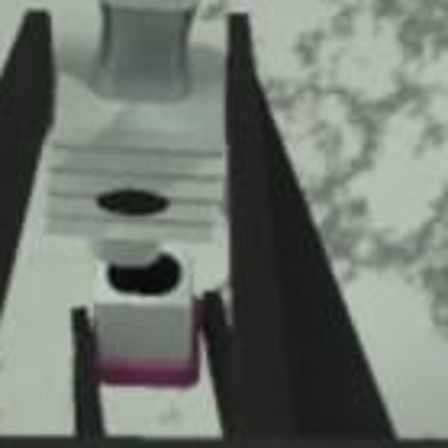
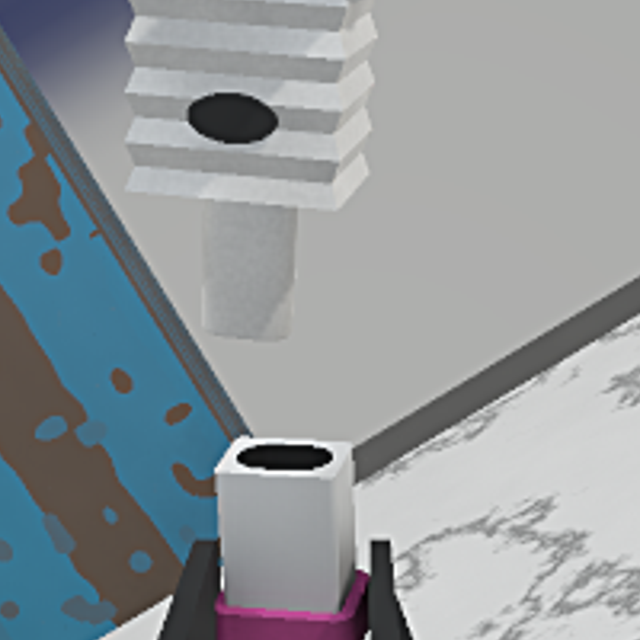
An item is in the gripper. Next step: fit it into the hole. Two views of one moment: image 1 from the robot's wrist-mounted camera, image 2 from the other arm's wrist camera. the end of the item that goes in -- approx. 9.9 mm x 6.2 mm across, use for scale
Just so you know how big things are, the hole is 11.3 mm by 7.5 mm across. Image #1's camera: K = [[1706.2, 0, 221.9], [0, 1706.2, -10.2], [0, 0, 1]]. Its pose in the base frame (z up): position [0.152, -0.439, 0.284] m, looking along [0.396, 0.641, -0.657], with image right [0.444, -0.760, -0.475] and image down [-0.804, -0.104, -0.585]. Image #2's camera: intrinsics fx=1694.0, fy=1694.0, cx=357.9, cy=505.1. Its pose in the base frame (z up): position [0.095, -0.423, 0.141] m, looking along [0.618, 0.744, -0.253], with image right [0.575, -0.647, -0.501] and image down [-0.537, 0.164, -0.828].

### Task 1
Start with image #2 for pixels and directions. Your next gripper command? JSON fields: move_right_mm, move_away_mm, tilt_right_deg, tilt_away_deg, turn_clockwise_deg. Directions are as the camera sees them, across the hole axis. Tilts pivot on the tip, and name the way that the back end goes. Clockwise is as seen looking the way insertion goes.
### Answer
{"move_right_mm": 3.3, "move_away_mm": 5.2, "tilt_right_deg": -5, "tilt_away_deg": -2, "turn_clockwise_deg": 2}
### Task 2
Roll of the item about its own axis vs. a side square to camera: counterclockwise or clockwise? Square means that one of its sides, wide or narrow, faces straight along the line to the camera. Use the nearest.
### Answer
Clockwise
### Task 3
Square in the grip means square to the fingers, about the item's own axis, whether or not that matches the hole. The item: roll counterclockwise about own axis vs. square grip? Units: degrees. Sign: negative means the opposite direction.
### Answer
0
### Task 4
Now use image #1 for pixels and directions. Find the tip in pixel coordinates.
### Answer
(125, 247)
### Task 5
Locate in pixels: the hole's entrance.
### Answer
(143, 273)
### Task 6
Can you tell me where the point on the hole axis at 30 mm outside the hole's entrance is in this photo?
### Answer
(138, 160)
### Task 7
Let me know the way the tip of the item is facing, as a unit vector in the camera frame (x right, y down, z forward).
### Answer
[-0.09, 0.67, 0.74]
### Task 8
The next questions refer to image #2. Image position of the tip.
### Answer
(247, 331)
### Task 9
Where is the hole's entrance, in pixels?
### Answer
(284, 457)
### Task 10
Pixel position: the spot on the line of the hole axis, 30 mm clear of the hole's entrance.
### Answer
(270, 200)
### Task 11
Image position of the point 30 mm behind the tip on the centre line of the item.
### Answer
(256, 45)
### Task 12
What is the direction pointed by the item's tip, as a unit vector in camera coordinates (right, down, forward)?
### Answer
[-0.06, 0.92, 0.39]
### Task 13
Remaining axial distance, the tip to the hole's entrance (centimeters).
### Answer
1.72 cm
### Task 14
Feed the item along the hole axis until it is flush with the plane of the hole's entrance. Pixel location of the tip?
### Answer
(256, 477)
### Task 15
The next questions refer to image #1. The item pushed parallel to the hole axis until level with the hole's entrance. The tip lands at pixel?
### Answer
(129, 308)
